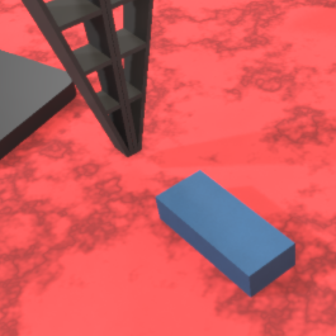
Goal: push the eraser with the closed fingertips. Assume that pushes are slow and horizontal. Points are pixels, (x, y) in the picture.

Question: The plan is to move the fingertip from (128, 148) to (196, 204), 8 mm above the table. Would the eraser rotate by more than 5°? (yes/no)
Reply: no
